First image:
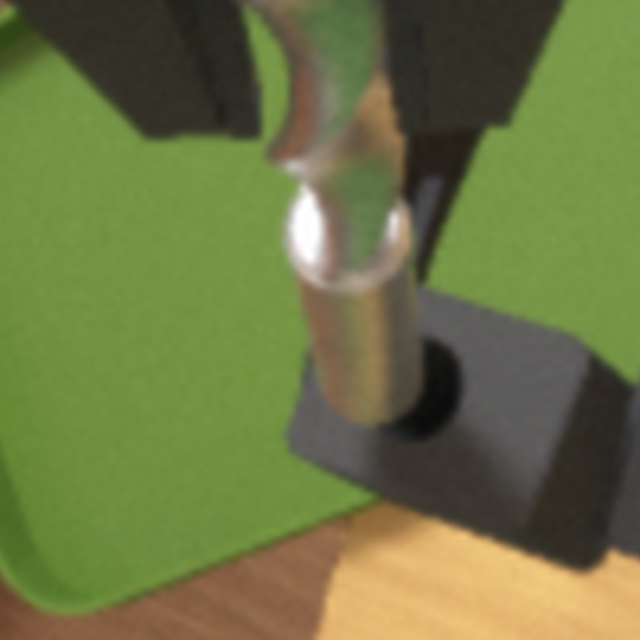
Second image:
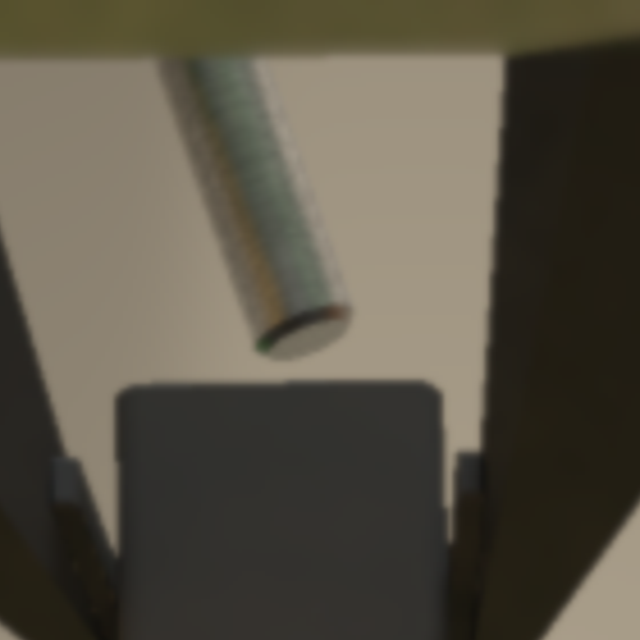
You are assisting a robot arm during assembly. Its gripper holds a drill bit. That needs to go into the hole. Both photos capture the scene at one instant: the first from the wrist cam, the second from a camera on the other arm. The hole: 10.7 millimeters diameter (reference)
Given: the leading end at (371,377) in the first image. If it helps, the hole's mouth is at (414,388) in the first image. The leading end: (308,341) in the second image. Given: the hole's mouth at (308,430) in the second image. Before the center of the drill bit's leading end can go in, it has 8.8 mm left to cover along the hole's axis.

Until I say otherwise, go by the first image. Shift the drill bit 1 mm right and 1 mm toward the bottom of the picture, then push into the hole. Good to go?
Not yet. That move goes the wrong way. Tilt the drill bit's rear end 21.2° left, pivoting on its leading end. Shift the drill bit 1 mm right and 1 mm toward the top of the picture. Then slide it straight in.
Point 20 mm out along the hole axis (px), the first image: (326,333)
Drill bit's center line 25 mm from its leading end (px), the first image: (356,285)
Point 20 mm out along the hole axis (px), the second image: (302,212)
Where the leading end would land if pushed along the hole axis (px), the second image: (310,436)
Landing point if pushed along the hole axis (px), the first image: (408,399)
